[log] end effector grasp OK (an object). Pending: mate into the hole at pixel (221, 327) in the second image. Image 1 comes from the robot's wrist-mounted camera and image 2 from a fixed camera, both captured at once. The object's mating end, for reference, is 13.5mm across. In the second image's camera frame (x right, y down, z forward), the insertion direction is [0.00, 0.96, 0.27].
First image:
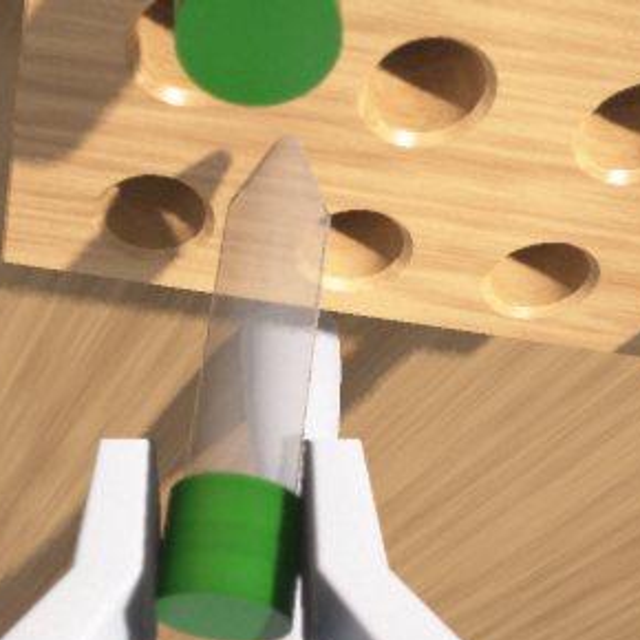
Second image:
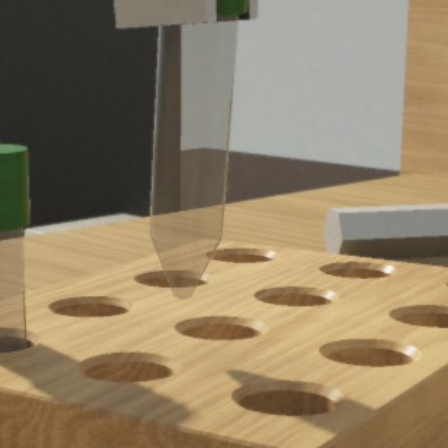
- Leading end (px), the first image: (288, 143)
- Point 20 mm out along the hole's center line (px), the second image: (222, 231)
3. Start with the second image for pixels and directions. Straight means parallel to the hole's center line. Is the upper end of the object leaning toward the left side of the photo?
No
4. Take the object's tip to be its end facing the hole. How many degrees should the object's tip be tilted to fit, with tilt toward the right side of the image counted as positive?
3°
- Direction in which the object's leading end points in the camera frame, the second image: [-0.04, 0.91, 0.42]
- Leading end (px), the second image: (182, 295)
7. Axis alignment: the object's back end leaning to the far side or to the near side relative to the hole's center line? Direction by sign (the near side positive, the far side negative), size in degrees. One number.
9
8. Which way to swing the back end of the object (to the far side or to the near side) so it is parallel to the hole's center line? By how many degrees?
Far side, 9 deg
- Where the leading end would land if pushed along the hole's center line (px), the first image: (286, 85)
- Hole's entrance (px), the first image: (427, 94)
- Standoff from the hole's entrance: 11.1 mm
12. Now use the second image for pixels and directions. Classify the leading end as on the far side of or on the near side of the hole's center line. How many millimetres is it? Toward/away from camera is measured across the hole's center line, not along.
Near side, 18.1 mm
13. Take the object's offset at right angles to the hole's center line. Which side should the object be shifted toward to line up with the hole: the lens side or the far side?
the far side
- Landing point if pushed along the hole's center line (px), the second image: (182, 351)
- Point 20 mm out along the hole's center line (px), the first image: (439, 201)
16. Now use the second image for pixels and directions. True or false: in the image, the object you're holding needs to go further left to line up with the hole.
False
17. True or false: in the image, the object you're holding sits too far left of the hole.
True
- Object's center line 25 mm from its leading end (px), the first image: (266, 300)
